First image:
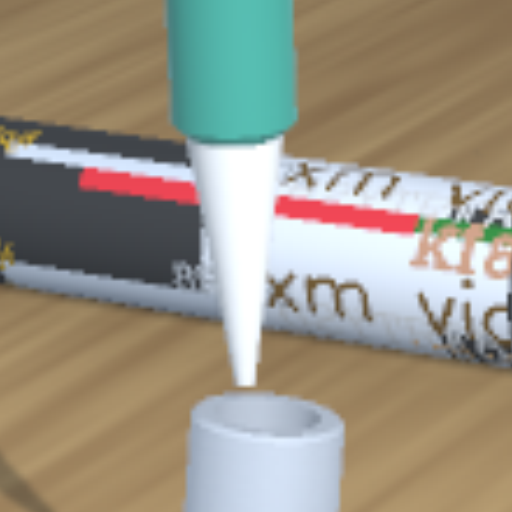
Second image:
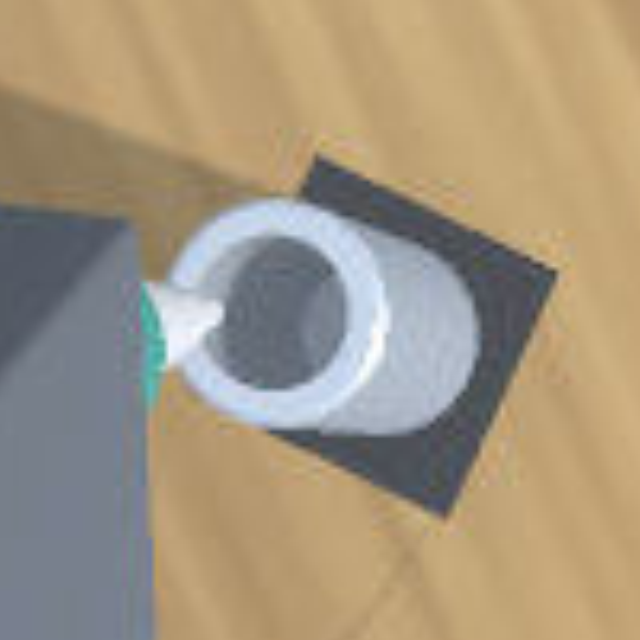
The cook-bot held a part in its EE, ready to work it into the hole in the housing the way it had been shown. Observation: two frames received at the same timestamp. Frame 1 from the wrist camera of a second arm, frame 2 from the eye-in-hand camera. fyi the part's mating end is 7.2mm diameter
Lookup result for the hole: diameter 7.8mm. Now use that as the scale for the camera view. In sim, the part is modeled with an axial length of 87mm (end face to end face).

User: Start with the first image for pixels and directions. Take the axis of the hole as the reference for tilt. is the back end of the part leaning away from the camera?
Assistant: no
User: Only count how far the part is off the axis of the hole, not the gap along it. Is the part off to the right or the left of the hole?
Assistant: It's off to the left.
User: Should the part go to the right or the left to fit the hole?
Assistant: It should go to the right.
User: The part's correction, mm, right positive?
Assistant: 2 mm
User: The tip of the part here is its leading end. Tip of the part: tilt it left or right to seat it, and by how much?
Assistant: Left by 6°
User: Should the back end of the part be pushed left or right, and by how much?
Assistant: Right, 6°
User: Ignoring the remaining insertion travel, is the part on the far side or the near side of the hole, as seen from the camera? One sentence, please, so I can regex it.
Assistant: It is on the far side.
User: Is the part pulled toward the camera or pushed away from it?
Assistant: pushed
